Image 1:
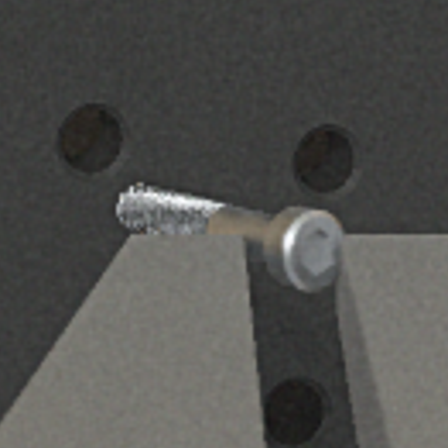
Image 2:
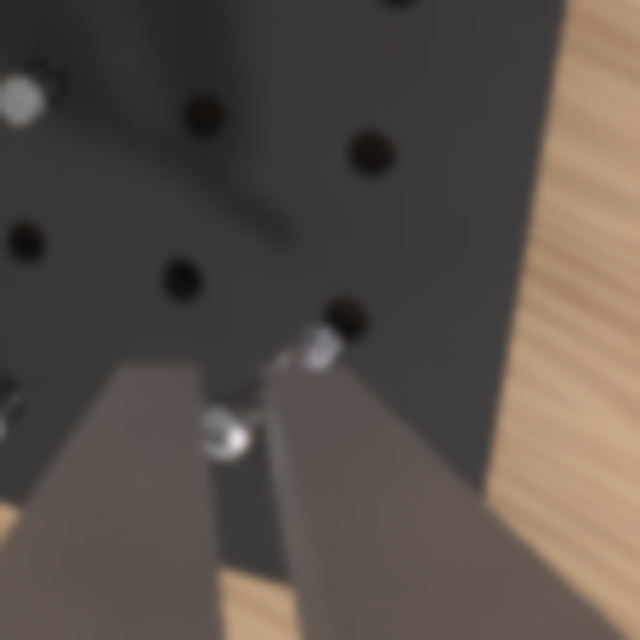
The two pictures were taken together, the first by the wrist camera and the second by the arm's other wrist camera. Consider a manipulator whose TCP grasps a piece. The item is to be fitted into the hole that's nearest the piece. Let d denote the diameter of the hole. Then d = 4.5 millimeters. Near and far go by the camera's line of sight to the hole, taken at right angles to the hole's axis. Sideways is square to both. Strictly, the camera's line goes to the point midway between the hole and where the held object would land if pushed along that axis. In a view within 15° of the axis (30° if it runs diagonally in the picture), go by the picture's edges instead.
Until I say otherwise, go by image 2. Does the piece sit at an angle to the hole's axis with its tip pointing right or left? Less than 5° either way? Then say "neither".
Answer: Right
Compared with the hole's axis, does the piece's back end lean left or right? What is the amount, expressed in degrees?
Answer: 13° left
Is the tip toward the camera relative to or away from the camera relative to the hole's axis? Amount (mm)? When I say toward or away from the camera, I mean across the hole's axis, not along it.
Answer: 1.8 mm toward
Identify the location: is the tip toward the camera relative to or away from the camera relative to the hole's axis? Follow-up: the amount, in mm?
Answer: 1.8 mm toward
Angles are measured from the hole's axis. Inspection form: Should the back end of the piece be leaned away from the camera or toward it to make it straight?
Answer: The back end should be leaned 11° toward the camera.
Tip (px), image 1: (135, 207)
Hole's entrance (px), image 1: (93, 142)
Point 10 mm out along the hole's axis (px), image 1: (131, 173)
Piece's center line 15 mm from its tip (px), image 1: (265, 238)
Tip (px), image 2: (324, 341)
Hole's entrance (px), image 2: (343, 320)
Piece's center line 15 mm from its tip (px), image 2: (247, 406)
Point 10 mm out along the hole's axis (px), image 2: (326, 356)
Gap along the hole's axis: 11.1 mm
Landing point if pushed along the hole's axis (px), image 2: (343, 302)
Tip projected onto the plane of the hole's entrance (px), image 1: (93, 170)
